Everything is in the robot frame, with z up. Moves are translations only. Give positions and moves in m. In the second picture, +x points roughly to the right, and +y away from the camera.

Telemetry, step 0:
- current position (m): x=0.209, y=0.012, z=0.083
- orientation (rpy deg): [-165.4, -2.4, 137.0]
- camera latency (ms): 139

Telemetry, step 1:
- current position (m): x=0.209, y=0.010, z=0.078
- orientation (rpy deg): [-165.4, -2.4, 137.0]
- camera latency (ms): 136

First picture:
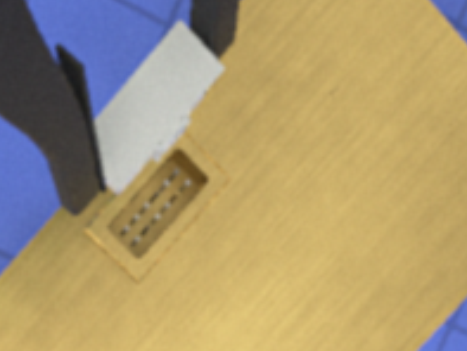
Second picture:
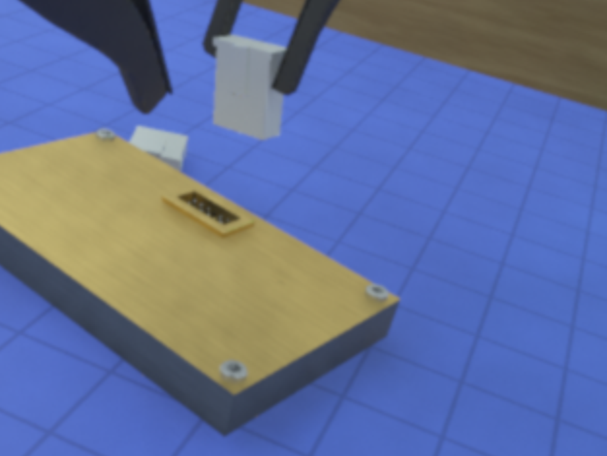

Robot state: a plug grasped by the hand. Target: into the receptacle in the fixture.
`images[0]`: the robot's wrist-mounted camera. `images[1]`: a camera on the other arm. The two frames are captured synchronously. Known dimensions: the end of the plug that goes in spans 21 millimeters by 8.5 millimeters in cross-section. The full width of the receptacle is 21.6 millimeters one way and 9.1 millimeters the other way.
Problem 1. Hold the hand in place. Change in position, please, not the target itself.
x=0.000, y=0.000, z=0.000
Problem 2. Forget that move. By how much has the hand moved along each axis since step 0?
x=0.000, y=-0.002, z=-0.005
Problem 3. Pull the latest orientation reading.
[-165.4, -2.4, 137.0]
